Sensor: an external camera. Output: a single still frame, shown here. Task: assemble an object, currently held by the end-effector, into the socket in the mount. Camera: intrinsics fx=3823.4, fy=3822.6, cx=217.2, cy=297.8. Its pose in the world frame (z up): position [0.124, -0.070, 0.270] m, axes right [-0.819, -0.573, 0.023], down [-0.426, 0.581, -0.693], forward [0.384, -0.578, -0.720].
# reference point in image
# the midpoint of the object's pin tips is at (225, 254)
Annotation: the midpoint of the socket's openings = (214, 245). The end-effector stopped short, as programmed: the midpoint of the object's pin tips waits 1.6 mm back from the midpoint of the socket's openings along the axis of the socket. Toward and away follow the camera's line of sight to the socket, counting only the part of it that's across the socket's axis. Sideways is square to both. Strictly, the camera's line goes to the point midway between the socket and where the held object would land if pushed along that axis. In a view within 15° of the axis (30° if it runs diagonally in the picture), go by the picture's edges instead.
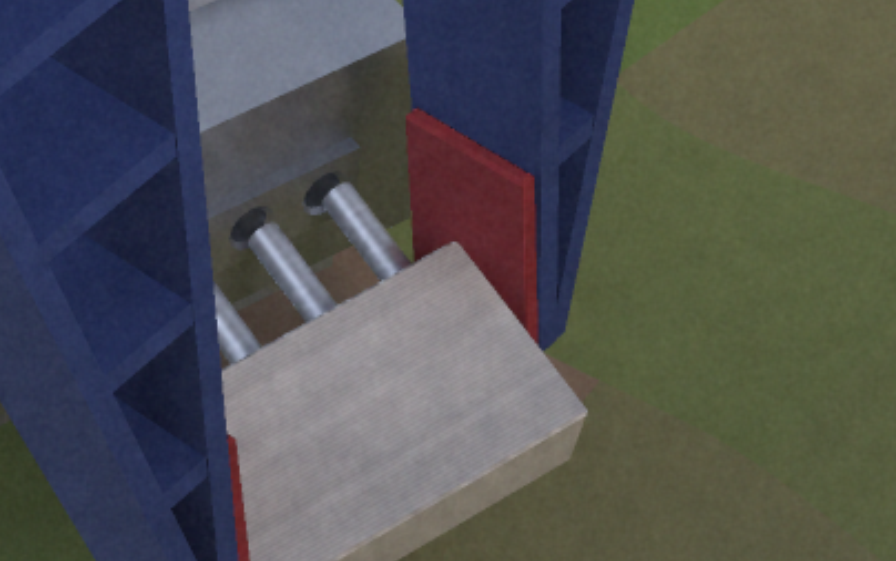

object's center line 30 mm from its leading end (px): (419, 517)
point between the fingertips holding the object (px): (338, 449)
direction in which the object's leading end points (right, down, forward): [-0.55, -0.75, 0.36]
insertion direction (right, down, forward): [-0.57, -0.60, 0.56]
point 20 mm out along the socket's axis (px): (347, 384)
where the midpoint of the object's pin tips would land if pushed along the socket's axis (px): (214, 244)
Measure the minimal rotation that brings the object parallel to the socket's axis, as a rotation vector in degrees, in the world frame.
[5, 14, -1]
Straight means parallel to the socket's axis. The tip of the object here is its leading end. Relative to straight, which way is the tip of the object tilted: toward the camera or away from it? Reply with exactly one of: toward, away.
toward
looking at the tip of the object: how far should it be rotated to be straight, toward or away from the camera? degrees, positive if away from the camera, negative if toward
+13°
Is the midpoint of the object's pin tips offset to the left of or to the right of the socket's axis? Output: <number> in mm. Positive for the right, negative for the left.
0.1
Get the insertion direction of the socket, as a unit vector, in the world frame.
[0.94, -0.35, 0.00]
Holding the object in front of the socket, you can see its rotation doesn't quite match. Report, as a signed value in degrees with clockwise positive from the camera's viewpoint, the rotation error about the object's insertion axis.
-6 degrees
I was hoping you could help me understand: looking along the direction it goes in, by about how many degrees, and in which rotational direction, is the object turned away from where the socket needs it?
6° counterclockwise
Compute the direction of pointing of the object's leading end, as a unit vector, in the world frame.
[0.91, -0.33, 0.25]
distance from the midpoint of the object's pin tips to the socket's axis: 0.2 mm
